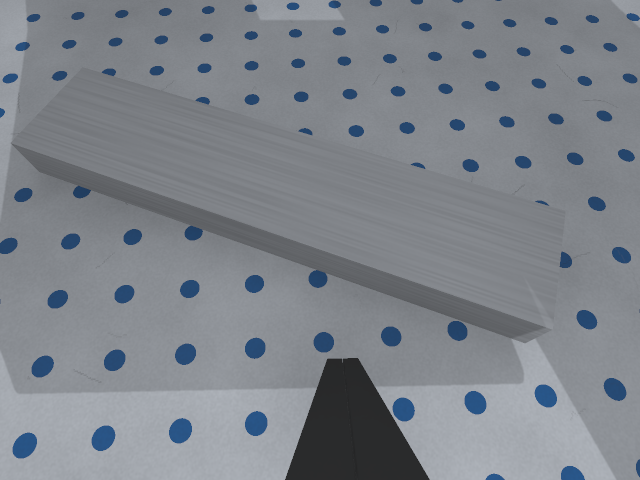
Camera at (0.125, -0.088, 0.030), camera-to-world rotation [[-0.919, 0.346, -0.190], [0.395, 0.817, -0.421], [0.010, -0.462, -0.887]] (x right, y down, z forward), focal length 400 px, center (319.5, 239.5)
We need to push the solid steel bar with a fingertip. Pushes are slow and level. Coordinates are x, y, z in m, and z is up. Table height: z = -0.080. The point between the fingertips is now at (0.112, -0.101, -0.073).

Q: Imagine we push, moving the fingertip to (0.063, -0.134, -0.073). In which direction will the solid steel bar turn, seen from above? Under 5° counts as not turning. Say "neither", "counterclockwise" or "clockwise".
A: counterclockwise
